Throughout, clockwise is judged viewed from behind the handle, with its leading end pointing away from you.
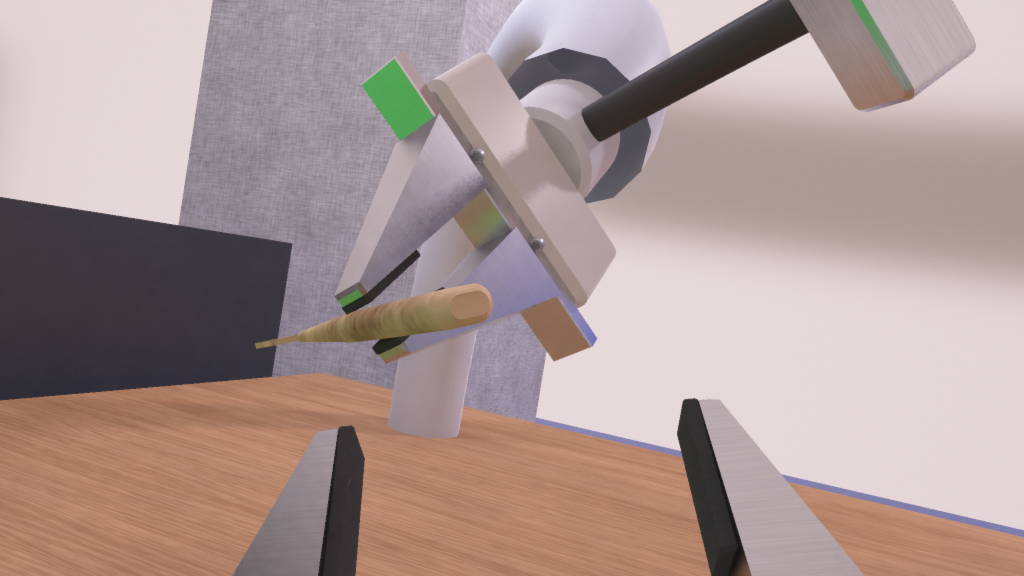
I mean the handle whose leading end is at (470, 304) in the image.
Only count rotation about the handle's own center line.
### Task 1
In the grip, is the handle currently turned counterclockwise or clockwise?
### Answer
counterclockwise
